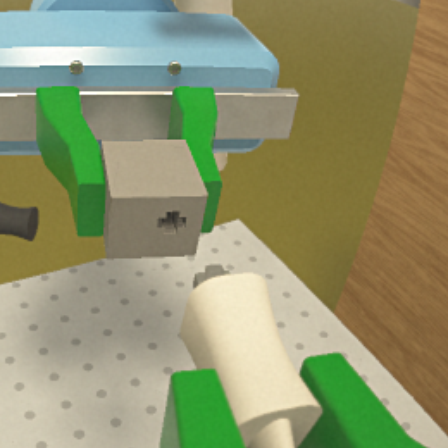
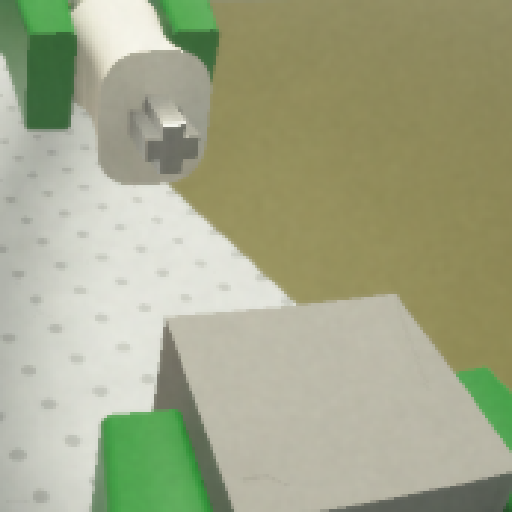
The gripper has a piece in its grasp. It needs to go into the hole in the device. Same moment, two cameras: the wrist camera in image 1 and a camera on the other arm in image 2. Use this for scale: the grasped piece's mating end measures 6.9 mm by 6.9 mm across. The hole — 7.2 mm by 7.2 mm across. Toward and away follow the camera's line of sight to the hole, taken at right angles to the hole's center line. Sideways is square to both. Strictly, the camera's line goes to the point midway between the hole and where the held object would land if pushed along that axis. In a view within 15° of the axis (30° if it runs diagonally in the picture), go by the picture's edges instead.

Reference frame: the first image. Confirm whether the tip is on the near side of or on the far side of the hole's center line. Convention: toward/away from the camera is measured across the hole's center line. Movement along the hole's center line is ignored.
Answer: near side
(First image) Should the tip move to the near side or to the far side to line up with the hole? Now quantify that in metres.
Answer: far side, 0.010 m
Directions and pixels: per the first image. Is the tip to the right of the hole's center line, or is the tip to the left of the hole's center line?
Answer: right
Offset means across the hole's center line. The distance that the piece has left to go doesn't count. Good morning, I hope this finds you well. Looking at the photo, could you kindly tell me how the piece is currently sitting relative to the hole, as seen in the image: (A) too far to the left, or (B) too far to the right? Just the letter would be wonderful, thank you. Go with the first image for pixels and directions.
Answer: B
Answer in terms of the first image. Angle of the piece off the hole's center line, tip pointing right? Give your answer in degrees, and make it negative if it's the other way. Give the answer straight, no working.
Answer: -2
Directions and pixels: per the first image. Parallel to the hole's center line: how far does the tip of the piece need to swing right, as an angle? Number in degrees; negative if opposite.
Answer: 2
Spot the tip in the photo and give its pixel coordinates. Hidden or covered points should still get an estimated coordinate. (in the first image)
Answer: (210, 276)
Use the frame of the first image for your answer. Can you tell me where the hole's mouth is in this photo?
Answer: (171, 222)
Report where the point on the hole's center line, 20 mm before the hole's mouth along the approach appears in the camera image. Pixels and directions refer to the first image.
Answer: (188, 280)
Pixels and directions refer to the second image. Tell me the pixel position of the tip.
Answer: (172, 149)
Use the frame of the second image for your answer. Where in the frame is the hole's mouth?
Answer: (235, 376)
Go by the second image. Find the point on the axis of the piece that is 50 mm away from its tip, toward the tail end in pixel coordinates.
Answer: (94, 26)
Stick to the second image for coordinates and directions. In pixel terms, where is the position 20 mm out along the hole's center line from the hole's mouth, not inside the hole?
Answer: (189, 270)
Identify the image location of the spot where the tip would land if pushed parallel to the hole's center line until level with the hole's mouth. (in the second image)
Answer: (245, 284)
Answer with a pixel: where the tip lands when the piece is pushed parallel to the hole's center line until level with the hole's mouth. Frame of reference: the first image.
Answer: (180, 186)
